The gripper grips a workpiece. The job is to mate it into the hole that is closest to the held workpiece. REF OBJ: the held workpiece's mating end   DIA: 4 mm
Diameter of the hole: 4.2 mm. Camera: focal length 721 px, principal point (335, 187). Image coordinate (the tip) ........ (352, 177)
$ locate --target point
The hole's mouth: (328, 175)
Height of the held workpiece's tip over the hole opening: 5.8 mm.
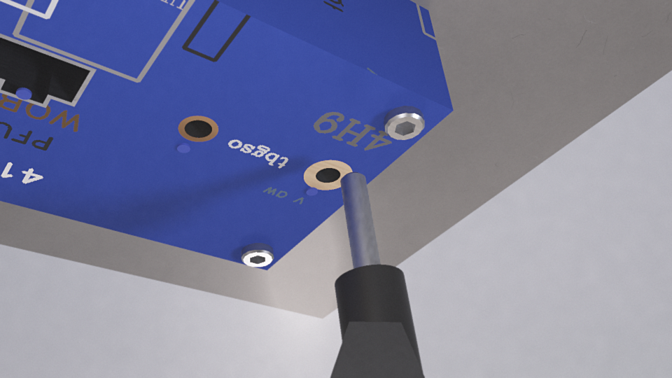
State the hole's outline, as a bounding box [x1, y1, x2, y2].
[315, 167, 340, 182]
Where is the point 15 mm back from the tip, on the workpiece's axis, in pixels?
(366, 262)
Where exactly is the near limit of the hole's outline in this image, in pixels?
(327, 167)
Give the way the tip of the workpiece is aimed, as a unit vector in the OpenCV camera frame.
[-0.12, -0.83, 0.54]
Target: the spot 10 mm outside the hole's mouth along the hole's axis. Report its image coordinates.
(333, 225)
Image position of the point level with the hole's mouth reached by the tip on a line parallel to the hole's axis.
(348, 148)
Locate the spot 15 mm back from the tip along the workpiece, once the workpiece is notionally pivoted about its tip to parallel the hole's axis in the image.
(363, 260)
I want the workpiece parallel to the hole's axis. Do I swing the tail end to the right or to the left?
left
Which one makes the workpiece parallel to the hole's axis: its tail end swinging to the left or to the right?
left
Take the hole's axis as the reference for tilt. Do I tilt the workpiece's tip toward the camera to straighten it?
No.
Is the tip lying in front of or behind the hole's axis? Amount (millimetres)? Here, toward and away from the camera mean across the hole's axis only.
in front, 6.6 mm
